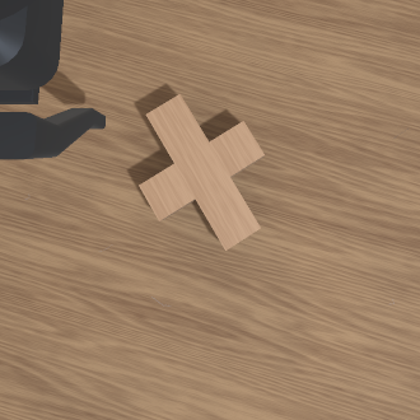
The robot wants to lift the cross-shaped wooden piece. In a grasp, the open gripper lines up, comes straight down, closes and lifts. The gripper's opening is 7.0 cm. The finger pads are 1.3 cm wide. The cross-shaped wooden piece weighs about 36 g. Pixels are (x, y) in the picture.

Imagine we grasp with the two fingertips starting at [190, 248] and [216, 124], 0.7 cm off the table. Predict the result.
It's held firmly, and lifts cleanly.
